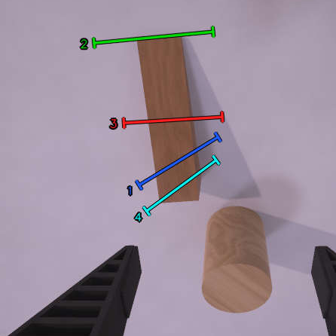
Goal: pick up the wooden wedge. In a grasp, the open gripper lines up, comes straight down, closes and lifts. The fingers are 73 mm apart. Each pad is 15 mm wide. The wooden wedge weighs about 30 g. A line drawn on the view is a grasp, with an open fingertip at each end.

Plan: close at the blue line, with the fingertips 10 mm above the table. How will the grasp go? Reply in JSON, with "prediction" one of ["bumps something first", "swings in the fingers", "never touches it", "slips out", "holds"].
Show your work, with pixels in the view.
Open fingertips: (139, 185) and (217, 137)
Way in: clear.
The fingers overlap it by 19 mm from their tips.
Width at the pads: 40 mm
Once gripped, the pads press on it about 5° from head-on.
Weight: about 30 g
Center of mass: (174, 141), 18 mm horizontally from the middle of where it's gripped
The pads can hold that.
Answer: {"prediction": "holds"}
